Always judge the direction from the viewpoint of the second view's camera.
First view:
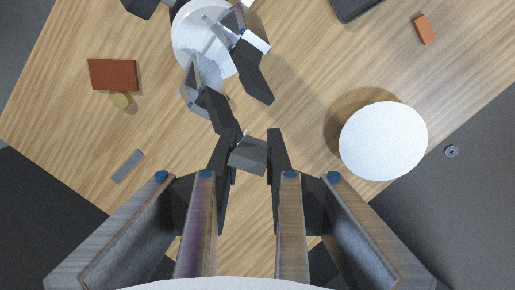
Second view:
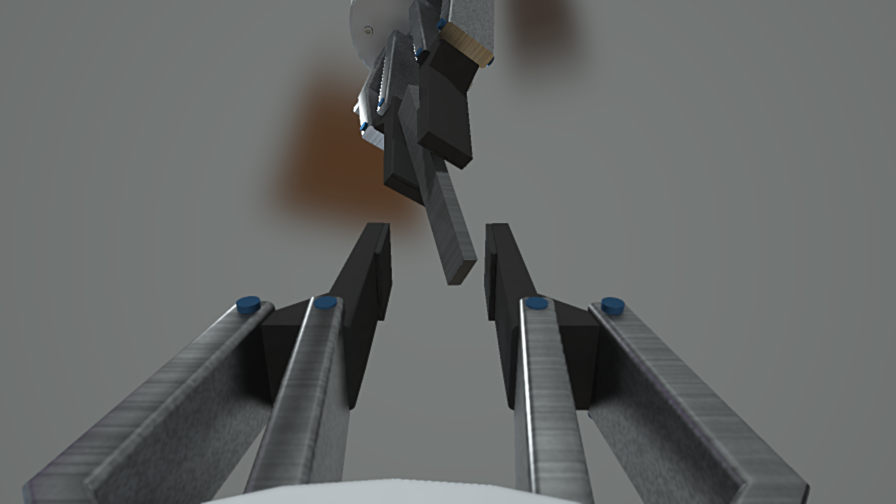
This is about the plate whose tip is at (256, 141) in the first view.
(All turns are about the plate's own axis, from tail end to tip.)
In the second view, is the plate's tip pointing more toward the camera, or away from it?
Toward
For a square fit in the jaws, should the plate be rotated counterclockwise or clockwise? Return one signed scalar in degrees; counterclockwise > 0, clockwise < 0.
-18
